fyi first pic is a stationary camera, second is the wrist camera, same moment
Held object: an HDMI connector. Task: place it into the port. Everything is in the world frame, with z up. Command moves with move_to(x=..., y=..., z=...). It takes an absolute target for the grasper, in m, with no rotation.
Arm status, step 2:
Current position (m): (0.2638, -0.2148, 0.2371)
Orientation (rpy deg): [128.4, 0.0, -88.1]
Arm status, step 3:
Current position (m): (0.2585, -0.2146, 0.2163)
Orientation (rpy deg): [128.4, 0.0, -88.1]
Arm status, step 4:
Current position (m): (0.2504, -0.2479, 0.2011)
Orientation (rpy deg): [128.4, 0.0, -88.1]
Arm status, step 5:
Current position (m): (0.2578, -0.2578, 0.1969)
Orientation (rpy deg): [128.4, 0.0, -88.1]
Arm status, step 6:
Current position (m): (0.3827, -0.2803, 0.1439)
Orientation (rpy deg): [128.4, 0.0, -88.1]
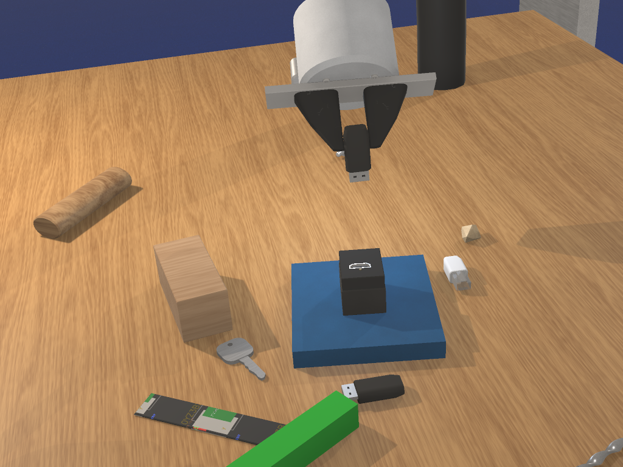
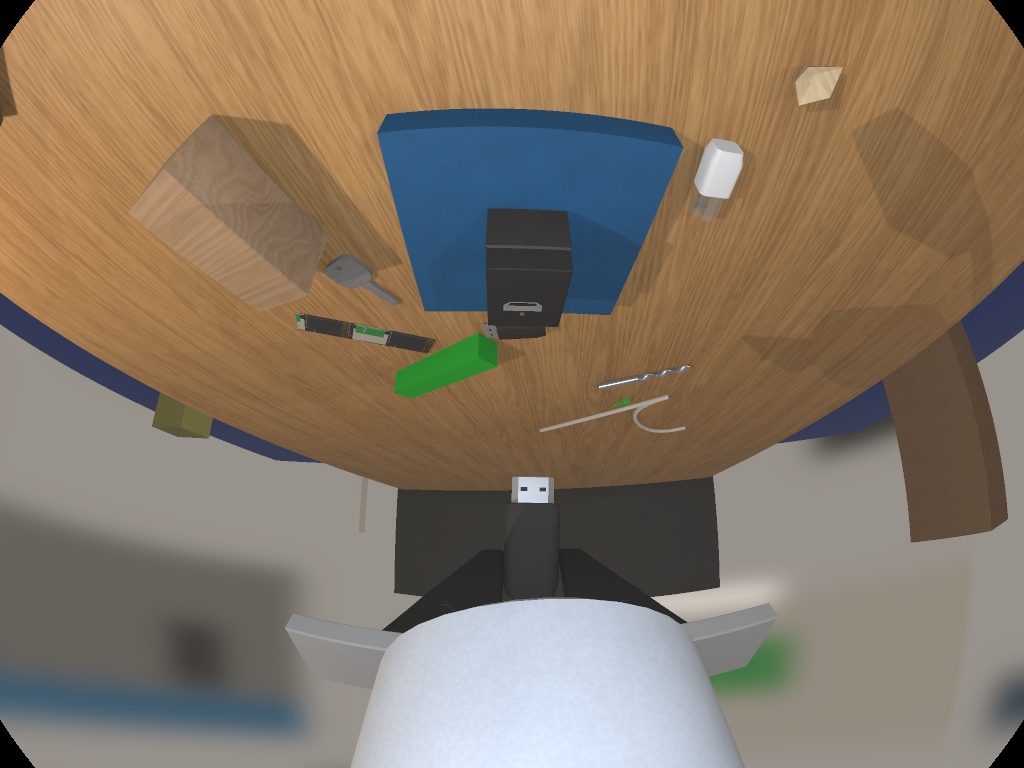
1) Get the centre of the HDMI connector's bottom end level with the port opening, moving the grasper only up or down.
move_to(x=0.3827, y=-0.2803, z=0.0742)
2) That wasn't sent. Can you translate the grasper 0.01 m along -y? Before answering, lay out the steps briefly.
Now at (0.3827, -0.2803, 0.1439)
Move by (0.0000, -0.0100, 0.0000)
x: 0.3827 + 0.0000 = 0.3827
y: -0.2803 - 0.0100 = -0.2903
z: 0.1439 + 0.0000 = 0.1439
So: move_to(x=0.3827, y=-0.2903, z=0.1439)
